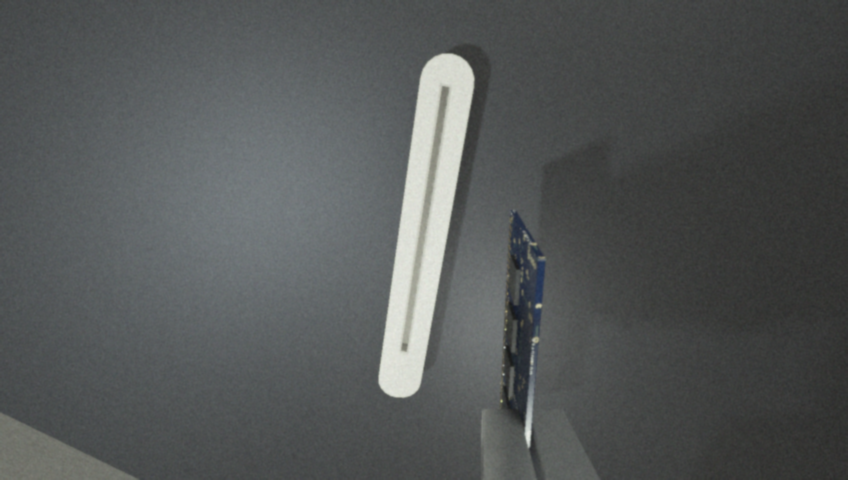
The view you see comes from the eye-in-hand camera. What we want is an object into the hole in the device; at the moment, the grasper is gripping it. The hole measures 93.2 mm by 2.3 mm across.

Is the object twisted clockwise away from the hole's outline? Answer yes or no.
No

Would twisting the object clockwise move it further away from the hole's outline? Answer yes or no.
No

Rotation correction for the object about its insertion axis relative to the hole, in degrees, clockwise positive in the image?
+9

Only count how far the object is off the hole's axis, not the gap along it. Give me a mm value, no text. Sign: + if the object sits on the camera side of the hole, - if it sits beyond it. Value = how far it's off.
-36

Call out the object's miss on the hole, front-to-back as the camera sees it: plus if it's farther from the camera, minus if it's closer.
+36 mm

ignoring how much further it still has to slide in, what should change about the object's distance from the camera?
make it closer

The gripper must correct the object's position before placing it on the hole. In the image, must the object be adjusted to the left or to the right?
To the left
